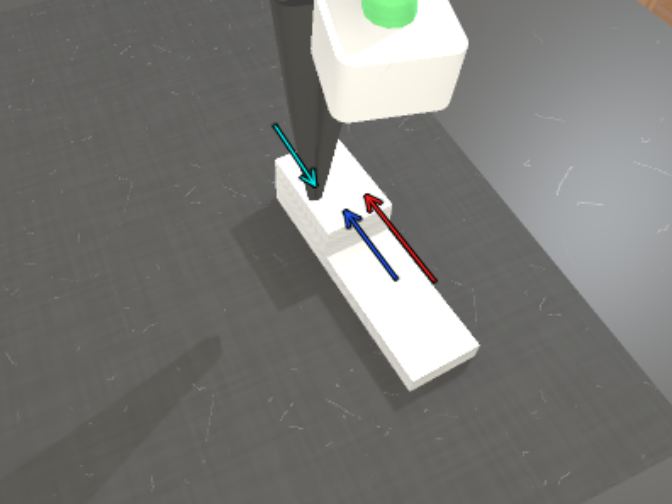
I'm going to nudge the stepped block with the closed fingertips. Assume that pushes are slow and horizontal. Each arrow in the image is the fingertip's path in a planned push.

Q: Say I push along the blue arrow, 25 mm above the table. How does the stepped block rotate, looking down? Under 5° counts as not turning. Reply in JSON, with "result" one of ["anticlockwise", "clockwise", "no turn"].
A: {"result": "no turn"}
